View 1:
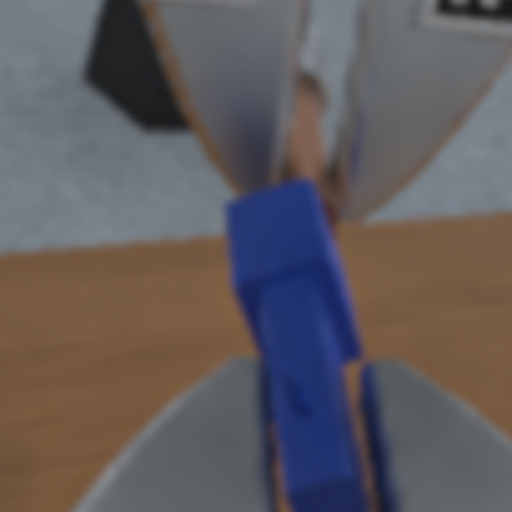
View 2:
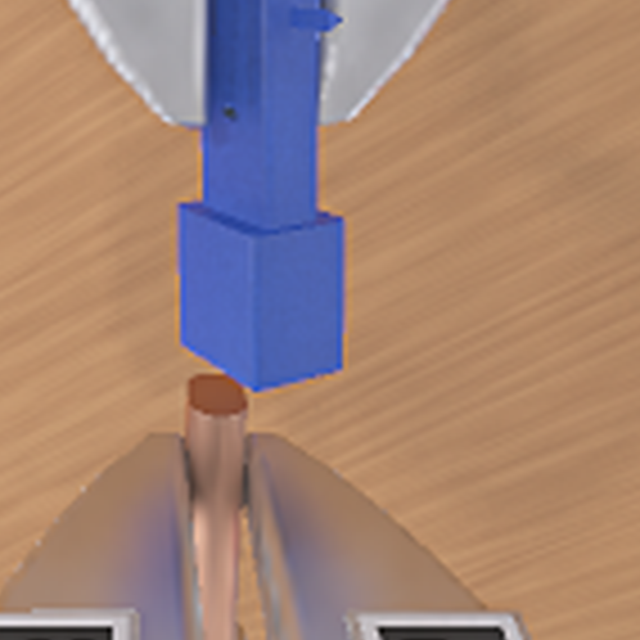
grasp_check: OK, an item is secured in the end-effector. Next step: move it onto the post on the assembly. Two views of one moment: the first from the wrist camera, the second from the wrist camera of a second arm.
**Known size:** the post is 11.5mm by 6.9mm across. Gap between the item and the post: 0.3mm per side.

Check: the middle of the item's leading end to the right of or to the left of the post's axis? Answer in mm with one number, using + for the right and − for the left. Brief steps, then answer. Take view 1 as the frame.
Leading end at [284, 237], post at [310, 233]
Gap along the axis ≈ 6.1 mm
Pushed straight on, it lands at [282, 212]
Its miss has a component of 26.0 px to the left
Scale that way ≈ 7.32 px/mm
Offset = 26.0 / 7.32 = 3.6 mm
=> -3.6
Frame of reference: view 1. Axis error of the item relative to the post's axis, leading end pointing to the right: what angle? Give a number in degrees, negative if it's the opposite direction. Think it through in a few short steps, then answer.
Leading end at [284, 237]
30 mm back along its center line: [312, 398]
If it were straight, that would be at [300, 390]
The difference has a component of 11.2 px to the right
At about 9.15 px/mm, that's 11.2 / 9.15 = 1.2 mm
Its back end leans asin(1.2 / 30) = 2° that way, so its leading end points to the left
=> -2
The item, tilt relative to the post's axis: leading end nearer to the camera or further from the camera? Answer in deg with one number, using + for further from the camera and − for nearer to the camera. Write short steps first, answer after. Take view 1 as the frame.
Leading end at [284, 237]
30 mm back along its center line: [312, 398]
If it were straight, that would be at [300, 390]
The difference has a component of 9.7 px further from the camera
At about 7.09 px/mm, that's 9.7 / 7.09 = 1.4 mm
Its back end leans asin(1.4 / 30) = 3° that way, so its leading end points nearer to the camera
=> -3
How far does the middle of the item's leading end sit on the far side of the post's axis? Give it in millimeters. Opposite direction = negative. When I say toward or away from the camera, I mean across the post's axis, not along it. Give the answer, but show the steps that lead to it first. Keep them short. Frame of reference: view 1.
View 1: leading end at [284, 237], post at [310, 233]
View 2: leading end at [259, 357], post at [216, 393]
Let g be the gap along the axis, d the offset away from view 1's camera, and s the offset to the right in view 1
s ≈ -3.6 mm
In view 1 it looks 0.1 mm out along the axis: 0.55 g + 0.83 d + 0.02 s = 0.1
In view 2 it looks 4.4 mm out along the axis: 0.9 g + 0.41 d - 0.16 s = 4.4
Solving: g = 6.0 mm, d = -3.7 mm
=> -3.7
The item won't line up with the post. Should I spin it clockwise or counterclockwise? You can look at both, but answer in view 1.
Spin it 25° clockwise.
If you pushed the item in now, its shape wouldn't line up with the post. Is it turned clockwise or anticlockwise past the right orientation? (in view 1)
It's turned anticlockwise past it.
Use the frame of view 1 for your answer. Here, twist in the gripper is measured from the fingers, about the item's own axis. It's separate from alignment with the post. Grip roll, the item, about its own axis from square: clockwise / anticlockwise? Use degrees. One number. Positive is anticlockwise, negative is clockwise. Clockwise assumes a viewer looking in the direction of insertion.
20
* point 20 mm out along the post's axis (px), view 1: [323, 323]
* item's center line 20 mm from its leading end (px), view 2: [257, 188]
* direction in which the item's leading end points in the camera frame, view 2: [0.05, 0.95, 0.29]
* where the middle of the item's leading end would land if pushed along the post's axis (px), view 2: [256, 404]
